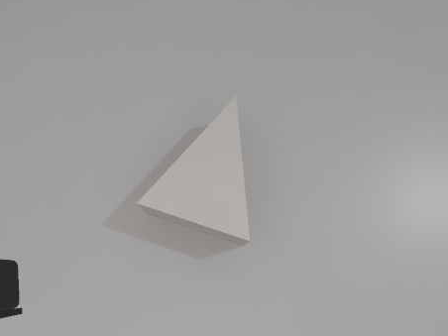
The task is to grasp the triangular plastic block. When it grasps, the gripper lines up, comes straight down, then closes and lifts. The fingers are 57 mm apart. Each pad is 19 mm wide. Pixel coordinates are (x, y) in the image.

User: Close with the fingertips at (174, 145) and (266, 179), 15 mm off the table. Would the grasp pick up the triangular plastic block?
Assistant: Yes.
